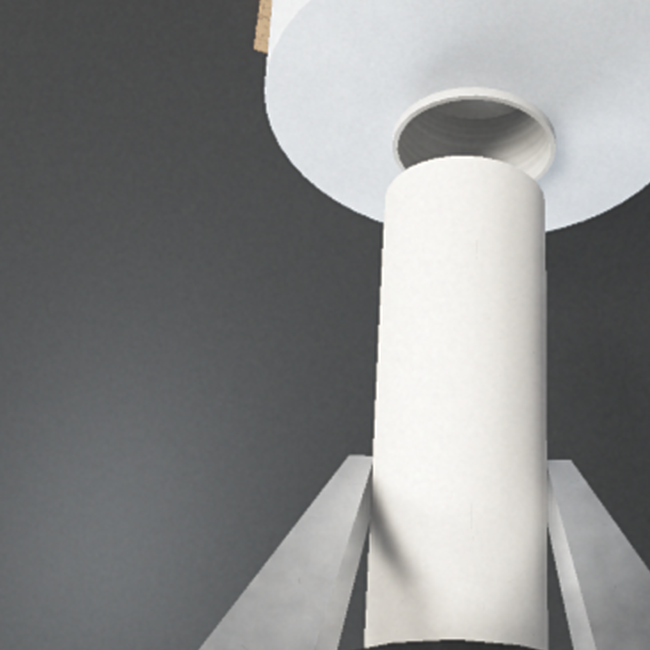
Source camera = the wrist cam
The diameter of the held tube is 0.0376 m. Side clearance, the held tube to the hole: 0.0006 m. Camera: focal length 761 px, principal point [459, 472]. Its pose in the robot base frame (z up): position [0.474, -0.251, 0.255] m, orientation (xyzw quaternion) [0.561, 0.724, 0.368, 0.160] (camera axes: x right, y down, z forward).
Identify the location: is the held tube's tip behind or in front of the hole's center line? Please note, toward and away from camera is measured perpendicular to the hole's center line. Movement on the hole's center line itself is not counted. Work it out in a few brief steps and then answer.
Tip at [465, 206], hole at [473, 152]
Gap along the axis ≈ 20.8 mm
Pushed straight in, it lands at [466, 129]
Its miss has a component of 23.5 px toward the viewer
Scale that way ≈ 2.6 px/mm
Offset = 23.5 / 2.6 = 9.0 mm
So: in front
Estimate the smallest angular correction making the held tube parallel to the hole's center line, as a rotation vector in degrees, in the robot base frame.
[0, 0, 0]
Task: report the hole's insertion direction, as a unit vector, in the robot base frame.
[-0.54, 0.00, -0.84]
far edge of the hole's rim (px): [472, 196]
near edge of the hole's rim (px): [475, 99]
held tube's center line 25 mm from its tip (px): [463, 304]
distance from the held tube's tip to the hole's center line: 9.2 mm
